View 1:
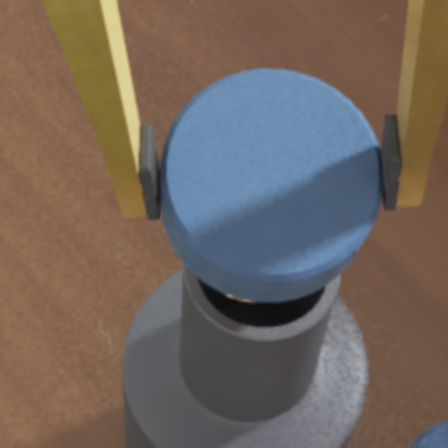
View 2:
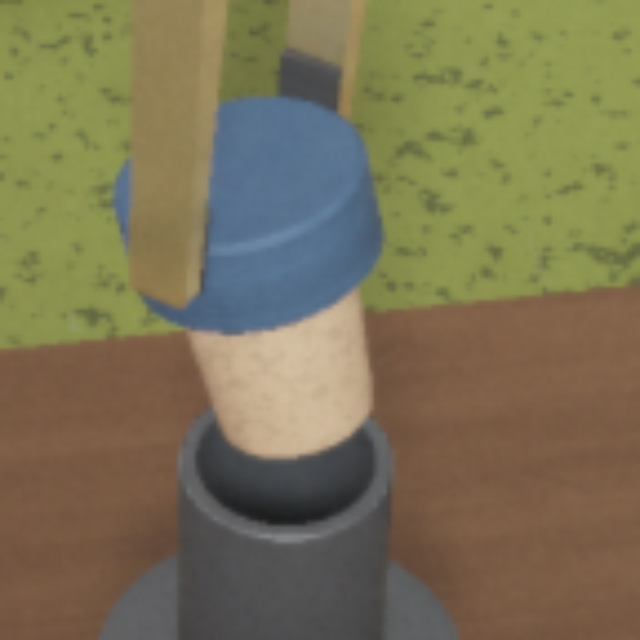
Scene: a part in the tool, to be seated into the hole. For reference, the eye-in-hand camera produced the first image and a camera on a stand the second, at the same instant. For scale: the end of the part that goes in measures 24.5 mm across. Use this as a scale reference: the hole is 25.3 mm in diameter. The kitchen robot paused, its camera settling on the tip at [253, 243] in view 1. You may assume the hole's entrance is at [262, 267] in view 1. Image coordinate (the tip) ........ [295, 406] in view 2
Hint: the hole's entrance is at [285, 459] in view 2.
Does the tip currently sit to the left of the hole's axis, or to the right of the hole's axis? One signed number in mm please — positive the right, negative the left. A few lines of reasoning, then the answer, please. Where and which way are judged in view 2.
Tip at [295, 406], hole at [285, 459]
Gap along the axis ≈ 8.7 mm
Pushed straight in, it lands at [294, 449]
Its miss has a component of 8.3 px to the right
Scale that way ≈ 7.16 px/mm
Offset = 8.3 / 7.16 = 1.2 mm
So: 1.2
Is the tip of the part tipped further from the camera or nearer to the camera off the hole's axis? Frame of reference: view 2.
nearer
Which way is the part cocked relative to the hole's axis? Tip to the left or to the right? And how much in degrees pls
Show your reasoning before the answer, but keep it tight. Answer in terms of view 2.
Tip at [295, 406]
30 mm back along its center line: [254, 236]
If it were straight, that would be at [300, 250]
The difference has a component of 46.8 px to the left
At about 7.49 px/mm, that's 46.8 / 7.49 = 6.2 mm
Its top leans asin(6.2 / 30) = 12° that way, so its tip points to the right
So: right, 12°
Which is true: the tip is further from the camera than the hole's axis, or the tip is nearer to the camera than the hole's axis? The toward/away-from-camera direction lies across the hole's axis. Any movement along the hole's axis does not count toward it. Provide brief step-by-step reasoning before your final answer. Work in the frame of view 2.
View 2: tip at [295, 406], hole at [285, 459]
View 1: tip at [253, 243], hole at [262, 267]
Let g be the gap along the axis, d the offset away from view 2's camera, and s the offset to the right in view 2
s ≈ 1.2 mm
In view 2 it looks 7.5 mm out along the axis: 0.69 g + 0.73 d = 7.5
In view 1 it looks 3.9 mm out along the axis: 0.48 g - 0.53 d + 0.7 s = 3.9
Solving: g = 8.7 mm, d = 2.1 mm
So: further
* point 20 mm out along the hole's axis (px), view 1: [271, 213]
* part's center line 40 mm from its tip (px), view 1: [272, 173]
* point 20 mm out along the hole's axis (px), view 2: [288, 359]
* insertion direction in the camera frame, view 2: [-0.03, 0.66, 0.75]
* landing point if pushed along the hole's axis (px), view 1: [250, 266]
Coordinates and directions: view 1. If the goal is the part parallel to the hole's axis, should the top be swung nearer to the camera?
no
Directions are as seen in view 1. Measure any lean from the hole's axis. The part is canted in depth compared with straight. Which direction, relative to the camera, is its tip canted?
Away from the camera
